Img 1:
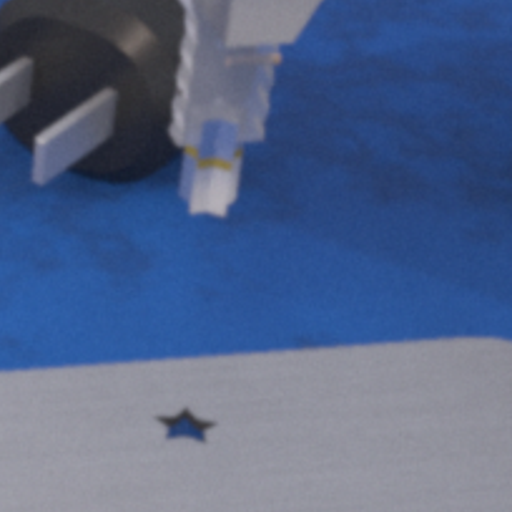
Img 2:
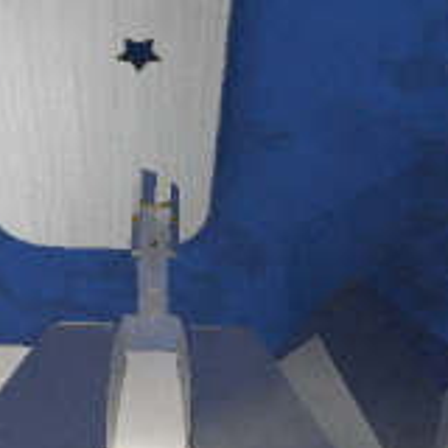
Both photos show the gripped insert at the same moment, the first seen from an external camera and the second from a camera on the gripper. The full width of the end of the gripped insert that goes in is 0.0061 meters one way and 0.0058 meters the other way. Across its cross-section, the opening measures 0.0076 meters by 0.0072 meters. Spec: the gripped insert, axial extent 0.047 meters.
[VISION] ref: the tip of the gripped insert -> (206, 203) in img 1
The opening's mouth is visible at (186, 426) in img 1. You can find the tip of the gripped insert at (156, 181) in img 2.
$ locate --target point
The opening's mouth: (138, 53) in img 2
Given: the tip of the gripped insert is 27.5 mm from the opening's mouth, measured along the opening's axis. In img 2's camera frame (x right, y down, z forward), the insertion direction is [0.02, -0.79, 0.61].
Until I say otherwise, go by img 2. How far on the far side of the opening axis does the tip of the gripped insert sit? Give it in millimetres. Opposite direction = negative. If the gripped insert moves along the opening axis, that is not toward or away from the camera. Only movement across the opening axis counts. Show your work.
Img 2: leading end at (156, 181), opening at (138, 53)
Img 1: leading end at (206, 203), opening at (186, 426)
Let g be the gap along the axis, d the offset away from img 2's camera, and s the offset to the right in img 2
s ≈ 3.3 mm
In img 2 it looks 16.7 mm out along the axis: 0.61 g + 0.79 d - 0.02 s = 16.7
In img 1 it looks -1.4 mm across the axis (right is positive): 0.93 d - 0.36 s = -1.4
Solving: g = 27.8 mm, d = -0.2 mm
=> -0.2
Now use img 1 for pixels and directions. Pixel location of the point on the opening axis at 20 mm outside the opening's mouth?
(208, 276)
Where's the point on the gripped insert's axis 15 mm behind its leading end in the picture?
(224, 83)
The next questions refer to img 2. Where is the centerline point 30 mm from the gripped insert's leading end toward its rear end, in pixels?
(150, 384)
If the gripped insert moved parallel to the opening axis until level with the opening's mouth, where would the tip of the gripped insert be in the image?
(160, 53)
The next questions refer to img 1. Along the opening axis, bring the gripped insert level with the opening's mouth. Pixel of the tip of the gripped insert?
(176, 409)
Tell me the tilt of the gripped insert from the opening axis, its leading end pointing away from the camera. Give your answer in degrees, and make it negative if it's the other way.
0
